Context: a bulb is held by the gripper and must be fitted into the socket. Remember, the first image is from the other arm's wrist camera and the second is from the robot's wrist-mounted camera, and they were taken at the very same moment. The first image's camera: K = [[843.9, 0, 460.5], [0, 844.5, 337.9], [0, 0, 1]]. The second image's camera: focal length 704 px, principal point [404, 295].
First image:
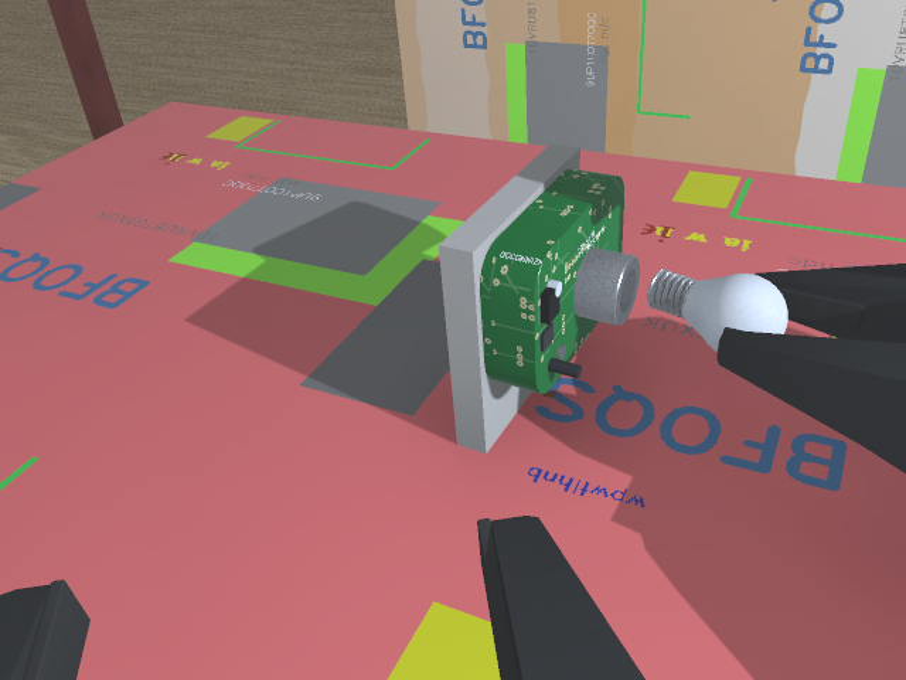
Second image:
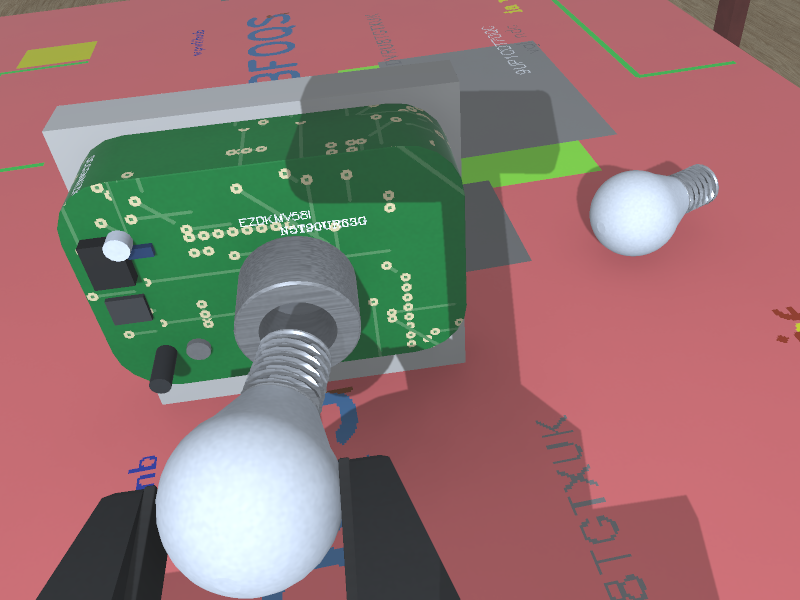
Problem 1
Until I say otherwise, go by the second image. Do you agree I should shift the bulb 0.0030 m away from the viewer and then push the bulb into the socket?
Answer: Not yet. Swing the bulb's back end 12 degrees to the right, pivoting on its leading end. Then make that move, and slide it straight in.
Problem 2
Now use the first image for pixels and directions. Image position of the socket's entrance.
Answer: [628, 291]
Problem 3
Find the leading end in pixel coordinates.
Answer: [656, 288]
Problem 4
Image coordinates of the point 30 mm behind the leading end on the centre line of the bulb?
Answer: [755, 320]
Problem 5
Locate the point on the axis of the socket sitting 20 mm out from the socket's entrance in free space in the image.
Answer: [695, 305]
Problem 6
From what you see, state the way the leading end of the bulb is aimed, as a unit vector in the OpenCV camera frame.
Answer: [-0.75, -0.33, 0.58]
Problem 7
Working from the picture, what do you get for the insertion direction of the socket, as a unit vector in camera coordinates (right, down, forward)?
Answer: [-0.87, -0.23, 0.43]
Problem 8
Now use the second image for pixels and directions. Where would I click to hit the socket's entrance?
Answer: [298, 332]
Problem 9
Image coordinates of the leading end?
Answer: [295, 354]
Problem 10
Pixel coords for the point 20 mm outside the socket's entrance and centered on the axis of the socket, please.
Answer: [299, 424]
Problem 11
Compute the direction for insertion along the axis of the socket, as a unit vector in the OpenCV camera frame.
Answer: [-0.12, -0.63, 0.76]
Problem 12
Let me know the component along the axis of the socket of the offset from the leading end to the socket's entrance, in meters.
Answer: 0.0085 m
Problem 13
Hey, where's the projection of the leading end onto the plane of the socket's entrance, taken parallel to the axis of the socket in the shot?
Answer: [295, 318]
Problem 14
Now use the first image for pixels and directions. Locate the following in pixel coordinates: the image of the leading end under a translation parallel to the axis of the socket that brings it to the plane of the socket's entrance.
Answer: [628, 282]
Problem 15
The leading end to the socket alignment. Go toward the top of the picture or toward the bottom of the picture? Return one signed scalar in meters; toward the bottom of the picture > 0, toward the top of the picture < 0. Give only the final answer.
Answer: 0.0026
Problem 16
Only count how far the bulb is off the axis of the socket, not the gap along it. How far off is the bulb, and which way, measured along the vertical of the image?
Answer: 2.6 mm toward the top
